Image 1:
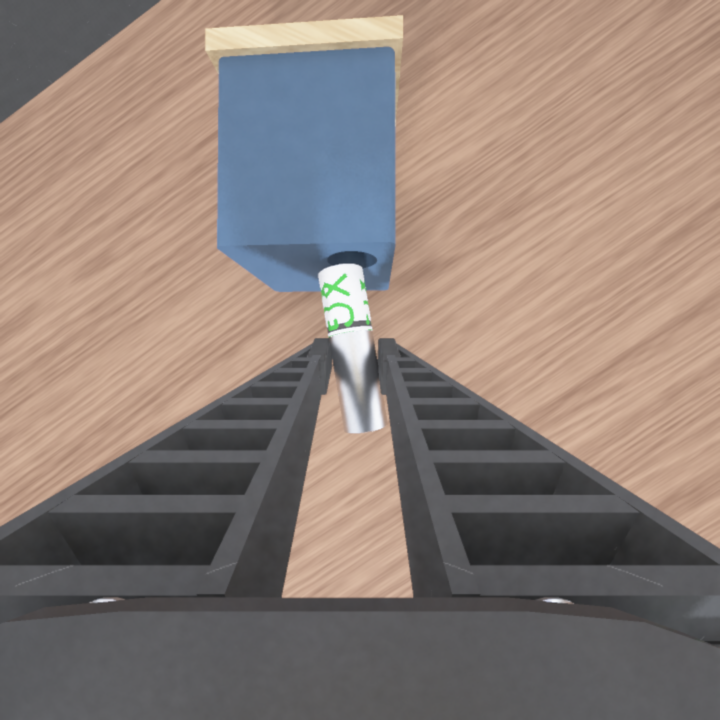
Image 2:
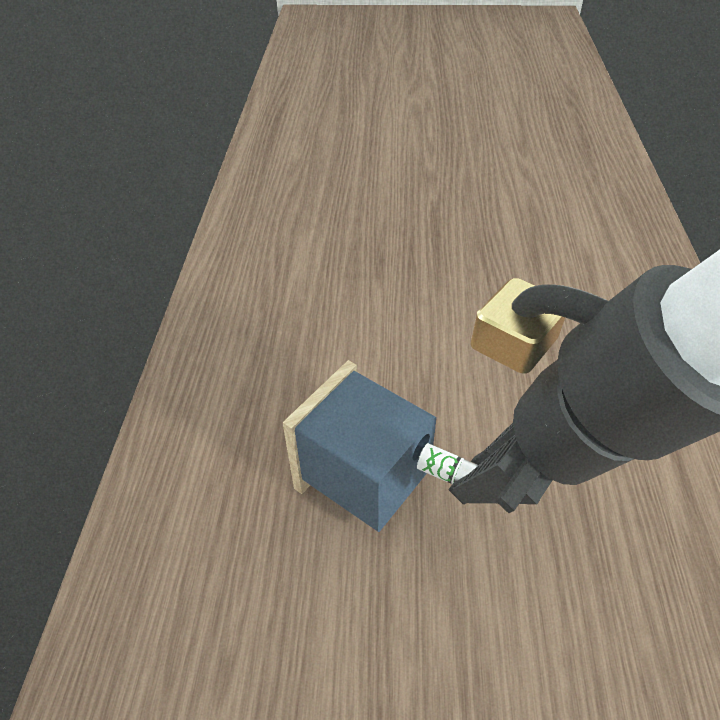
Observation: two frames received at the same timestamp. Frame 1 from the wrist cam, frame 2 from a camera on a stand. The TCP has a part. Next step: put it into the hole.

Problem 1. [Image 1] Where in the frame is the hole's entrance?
[352, 260]
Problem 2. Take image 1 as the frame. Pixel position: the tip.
[340, 271]
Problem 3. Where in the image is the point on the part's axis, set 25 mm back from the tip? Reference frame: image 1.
[350, 331]
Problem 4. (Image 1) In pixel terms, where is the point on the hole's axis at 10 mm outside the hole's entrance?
[352, 285]
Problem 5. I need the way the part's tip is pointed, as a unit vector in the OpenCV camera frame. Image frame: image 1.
[-0.16, -0.99, 0.01]
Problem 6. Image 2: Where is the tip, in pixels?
[422, 455]
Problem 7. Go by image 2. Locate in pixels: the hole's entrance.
[421, 447]
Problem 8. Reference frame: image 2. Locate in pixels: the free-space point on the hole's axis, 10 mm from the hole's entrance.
[433, 454]
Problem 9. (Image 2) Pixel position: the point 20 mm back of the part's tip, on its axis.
[450, 468]
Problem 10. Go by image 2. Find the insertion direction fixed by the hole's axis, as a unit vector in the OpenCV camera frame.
[-0.79, -0.44, 0.42]
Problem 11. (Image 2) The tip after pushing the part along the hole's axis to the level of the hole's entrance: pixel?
[417, 452]
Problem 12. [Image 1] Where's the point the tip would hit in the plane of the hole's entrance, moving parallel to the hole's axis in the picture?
[340, 261]
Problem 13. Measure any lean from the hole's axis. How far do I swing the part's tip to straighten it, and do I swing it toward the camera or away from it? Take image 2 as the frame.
6°, away from the camera
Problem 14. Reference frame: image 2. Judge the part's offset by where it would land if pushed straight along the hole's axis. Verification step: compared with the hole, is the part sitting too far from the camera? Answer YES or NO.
NO
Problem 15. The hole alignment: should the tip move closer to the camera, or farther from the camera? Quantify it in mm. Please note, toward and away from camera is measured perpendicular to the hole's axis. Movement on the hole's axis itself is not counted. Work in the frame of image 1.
1 mm closer
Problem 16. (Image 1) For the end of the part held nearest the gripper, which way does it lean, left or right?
right
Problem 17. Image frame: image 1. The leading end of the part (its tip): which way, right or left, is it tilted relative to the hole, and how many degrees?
Left, 9°
